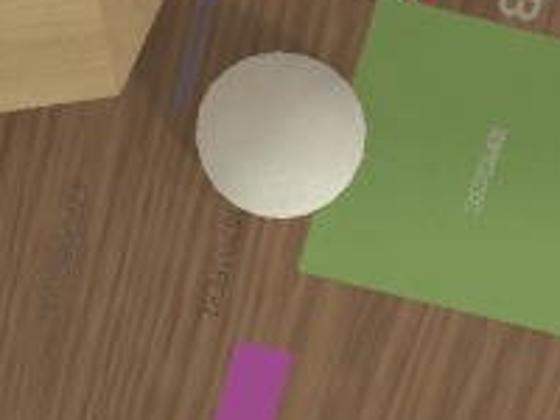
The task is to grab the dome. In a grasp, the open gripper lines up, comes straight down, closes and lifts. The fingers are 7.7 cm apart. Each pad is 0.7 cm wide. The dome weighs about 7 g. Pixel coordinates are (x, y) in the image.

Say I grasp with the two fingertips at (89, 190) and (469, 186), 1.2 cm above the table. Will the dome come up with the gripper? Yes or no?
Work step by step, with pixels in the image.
Way in: clear.
The fingers overlap it by 0.6 cm from their tips.
They meet a corner or a slope.
That's too steep for friction to hold.
Answer: No
